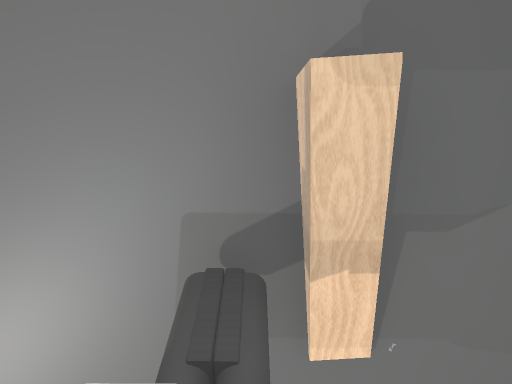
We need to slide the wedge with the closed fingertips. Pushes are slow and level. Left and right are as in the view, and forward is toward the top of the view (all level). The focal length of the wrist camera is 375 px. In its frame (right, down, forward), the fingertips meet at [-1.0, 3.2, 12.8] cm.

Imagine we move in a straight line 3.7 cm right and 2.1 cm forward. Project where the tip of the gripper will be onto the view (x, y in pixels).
[335, 227]

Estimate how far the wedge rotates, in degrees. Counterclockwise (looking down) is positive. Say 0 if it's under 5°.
28
